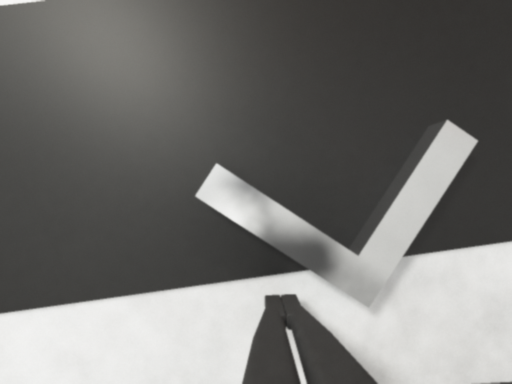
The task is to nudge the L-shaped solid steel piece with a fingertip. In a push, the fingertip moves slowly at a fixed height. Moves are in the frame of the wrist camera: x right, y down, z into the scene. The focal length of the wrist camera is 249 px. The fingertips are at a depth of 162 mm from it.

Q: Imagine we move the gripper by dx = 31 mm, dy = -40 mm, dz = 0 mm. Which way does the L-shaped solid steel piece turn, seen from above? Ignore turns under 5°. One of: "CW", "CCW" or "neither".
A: neither

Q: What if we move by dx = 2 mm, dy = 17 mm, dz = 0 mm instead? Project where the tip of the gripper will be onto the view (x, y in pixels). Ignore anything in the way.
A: [284, 326]

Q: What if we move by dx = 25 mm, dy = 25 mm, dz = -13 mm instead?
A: [324, 352]
